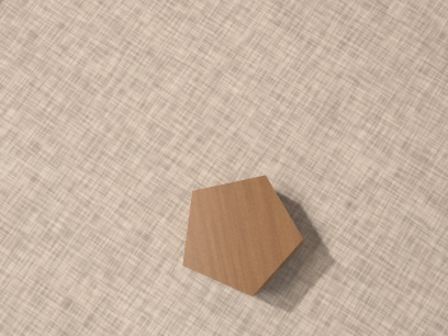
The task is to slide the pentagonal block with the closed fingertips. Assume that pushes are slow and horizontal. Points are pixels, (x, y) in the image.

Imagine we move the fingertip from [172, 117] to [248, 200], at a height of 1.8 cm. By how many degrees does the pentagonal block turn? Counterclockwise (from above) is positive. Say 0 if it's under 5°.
-14
